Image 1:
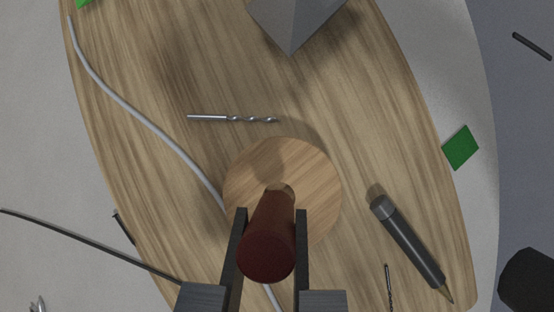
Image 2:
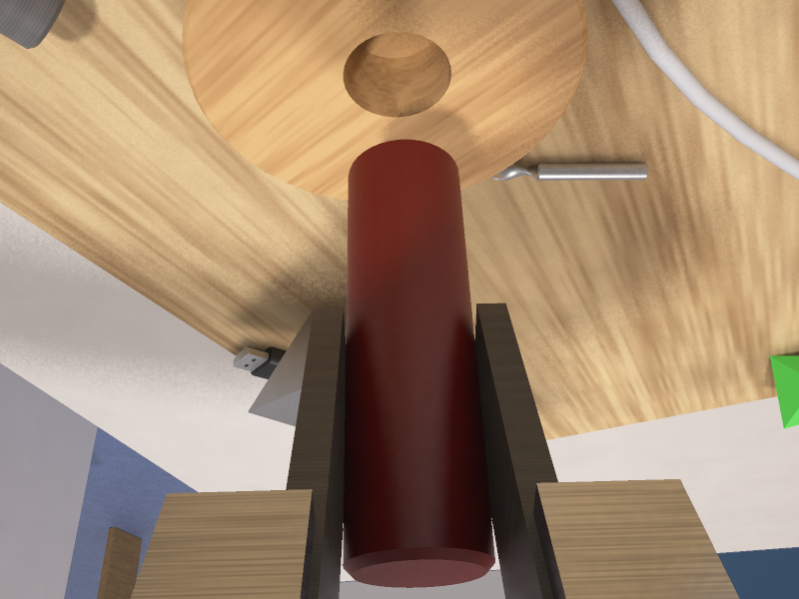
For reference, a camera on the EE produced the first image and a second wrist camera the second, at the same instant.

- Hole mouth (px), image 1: (278, 198)
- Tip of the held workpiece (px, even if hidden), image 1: (276, 206)
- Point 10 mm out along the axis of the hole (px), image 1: (278, 201)
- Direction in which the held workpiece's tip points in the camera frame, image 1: [0.05, -0.07, 1.00]
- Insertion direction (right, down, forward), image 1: [0.06, -0.07, 1.00]
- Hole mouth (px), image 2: (397, 77)
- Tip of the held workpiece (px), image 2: (403, 174)
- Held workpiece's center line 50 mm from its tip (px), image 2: (413, 425)
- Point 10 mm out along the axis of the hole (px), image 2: (399, 111)
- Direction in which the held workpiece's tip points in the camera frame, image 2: [-0.03, -0.85, 0.53]
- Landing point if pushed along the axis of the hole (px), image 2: (398, 79)
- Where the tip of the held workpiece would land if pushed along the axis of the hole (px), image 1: (278, 197)
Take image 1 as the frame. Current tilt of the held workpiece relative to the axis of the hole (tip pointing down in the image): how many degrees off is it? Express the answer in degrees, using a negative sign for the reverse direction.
0
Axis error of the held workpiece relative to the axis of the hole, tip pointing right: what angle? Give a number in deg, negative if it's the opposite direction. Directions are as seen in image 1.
0
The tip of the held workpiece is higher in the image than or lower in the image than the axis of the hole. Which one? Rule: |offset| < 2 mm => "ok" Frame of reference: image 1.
ok
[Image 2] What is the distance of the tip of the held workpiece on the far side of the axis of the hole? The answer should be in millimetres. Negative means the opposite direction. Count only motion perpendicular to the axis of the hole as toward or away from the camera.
0.5
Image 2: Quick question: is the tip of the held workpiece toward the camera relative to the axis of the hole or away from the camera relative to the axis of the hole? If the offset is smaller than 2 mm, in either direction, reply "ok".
ok
